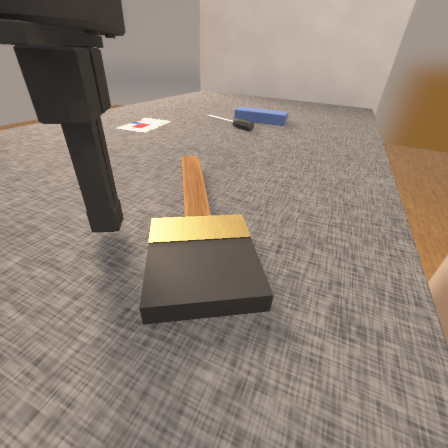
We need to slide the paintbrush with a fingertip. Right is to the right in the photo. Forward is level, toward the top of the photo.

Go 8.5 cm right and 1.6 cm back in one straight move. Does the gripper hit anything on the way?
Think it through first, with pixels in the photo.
Path of the gripper's tip: [108, 224] to [237, 244]
Height above the table: 0.7 cm to 0.7 cm
After 2.2 cm, a finger hits the paintbrush at [153, 224].
Answer: Yes
